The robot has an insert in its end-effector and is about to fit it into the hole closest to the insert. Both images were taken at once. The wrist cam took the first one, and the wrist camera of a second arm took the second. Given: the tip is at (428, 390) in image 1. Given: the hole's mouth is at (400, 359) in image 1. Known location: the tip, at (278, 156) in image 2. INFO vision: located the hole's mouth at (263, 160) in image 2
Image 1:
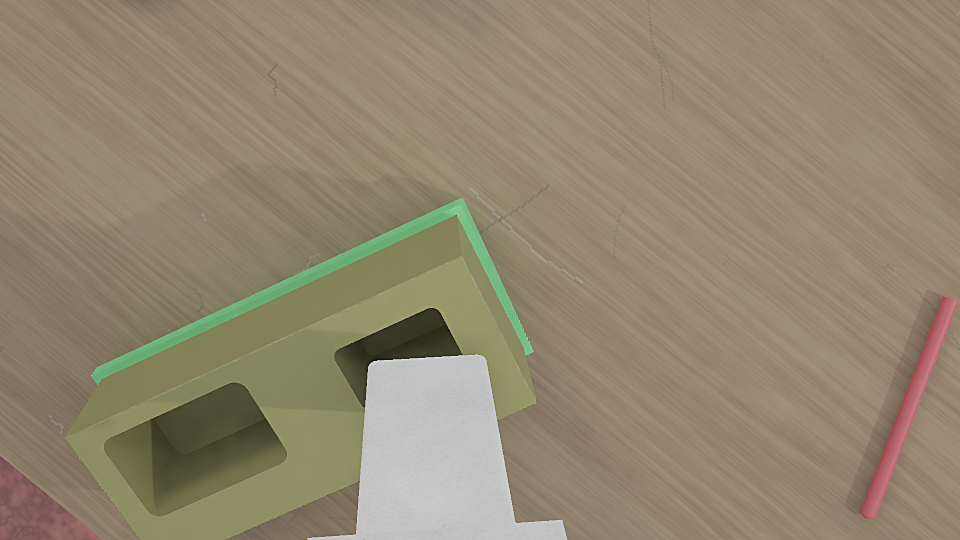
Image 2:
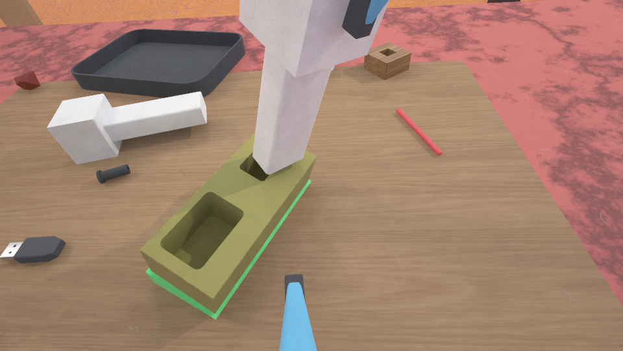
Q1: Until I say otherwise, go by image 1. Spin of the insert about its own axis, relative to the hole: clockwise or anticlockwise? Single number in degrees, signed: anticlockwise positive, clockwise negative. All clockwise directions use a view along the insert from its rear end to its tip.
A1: -23

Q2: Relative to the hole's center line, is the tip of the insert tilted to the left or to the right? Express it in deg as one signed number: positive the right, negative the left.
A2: -1

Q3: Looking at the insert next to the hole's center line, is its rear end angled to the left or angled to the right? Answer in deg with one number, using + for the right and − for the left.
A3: 1

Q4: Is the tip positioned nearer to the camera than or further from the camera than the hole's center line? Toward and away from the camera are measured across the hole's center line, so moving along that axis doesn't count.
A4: Further

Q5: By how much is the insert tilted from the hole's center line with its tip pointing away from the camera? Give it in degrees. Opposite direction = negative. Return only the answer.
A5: 0

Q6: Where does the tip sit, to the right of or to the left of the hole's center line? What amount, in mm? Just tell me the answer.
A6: 7.4 mm right

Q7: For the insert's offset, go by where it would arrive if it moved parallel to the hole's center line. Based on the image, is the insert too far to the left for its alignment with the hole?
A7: No
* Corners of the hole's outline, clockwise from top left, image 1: (330, 352), (436, 304), (468, 365), (365, 411)
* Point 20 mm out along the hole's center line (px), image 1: (398, 396)
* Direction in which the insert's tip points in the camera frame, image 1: [-0.08, -0.35, 0.93]
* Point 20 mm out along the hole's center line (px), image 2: (266, 141)
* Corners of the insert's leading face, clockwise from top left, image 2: (252, 155), (287, 139), (303, 157), (267, 175)
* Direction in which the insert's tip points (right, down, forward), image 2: [-0.21, 0.58, 0.79]
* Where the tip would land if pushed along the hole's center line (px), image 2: (277, 162)
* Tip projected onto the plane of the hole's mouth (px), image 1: (428, 378)

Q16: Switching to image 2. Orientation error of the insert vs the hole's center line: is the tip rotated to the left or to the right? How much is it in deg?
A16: 0°

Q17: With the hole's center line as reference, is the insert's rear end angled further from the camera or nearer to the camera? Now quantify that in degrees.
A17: 1° further

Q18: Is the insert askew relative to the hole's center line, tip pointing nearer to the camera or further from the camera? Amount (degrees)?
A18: 1° nearer
